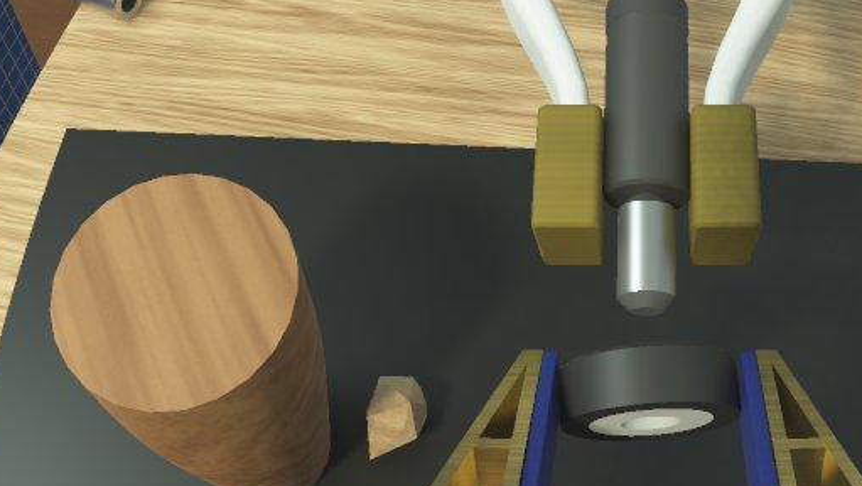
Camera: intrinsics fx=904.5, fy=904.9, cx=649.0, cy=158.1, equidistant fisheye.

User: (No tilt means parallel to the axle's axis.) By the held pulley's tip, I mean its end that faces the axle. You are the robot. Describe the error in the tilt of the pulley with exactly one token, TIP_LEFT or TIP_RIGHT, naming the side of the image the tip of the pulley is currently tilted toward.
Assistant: TIP_LEFT
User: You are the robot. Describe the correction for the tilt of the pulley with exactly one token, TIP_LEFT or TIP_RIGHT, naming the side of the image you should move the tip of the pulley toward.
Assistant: TIP_RIGHT
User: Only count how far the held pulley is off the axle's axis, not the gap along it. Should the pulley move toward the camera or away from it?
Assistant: toward
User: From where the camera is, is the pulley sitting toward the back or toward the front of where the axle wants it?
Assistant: back
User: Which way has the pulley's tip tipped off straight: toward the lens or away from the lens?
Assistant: Away from the lens, by 3.6°.
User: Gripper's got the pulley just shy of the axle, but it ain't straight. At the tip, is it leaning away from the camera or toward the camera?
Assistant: Away
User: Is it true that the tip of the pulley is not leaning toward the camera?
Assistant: Yes
